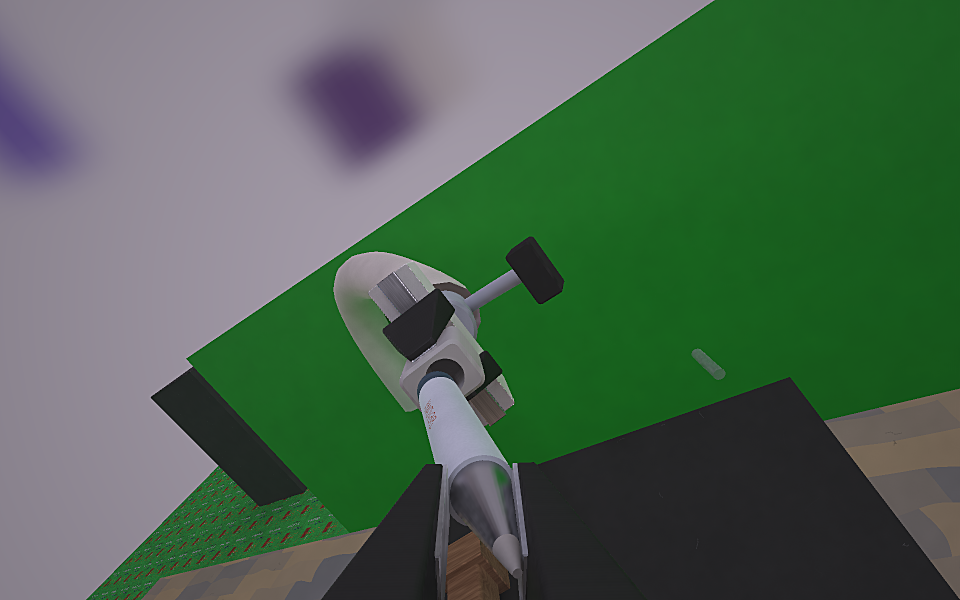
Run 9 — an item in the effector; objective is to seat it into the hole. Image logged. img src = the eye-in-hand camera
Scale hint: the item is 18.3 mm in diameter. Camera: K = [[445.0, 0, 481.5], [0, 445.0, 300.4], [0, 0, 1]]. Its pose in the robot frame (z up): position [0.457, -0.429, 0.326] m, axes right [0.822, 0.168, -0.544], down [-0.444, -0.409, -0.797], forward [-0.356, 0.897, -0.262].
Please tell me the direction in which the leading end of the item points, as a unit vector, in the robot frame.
[-0.50, 0.86, -0.10]
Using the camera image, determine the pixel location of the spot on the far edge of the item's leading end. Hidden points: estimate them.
(435, 407)
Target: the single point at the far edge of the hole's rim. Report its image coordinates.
(444, 396)
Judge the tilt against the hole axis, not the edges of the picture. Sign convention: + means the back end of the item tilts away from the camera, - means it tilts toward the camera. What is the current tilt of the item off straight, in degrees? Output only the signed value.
-4
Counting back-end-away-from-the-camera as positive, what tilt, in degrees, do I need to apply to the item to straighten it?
4 degrees
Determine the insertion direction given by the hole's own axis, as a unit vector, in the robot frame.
[-0.36, 0.92, -0.12]
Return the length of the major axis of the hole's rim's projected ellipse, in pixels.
39 px
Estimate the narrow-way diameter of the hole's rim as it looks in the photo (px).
38 px
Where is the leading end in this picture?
(436, 390)
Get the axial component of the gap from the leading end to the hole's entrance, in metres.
0.0283 m
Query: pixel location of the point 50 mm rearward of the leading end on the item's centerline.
(452, 424)
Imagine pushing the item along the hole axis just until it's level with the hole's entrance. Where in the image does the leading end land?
(438, 373)
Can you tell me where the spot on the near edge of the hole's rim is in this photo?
(446, 358)
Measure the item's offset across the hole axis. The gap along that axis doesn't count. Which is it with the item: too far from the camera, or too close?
Too close to the camera, 2.4 mm.
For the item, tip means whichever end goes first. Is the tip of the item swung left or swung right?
It's swung left.
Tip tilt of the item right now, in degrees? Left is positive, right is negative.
+8°
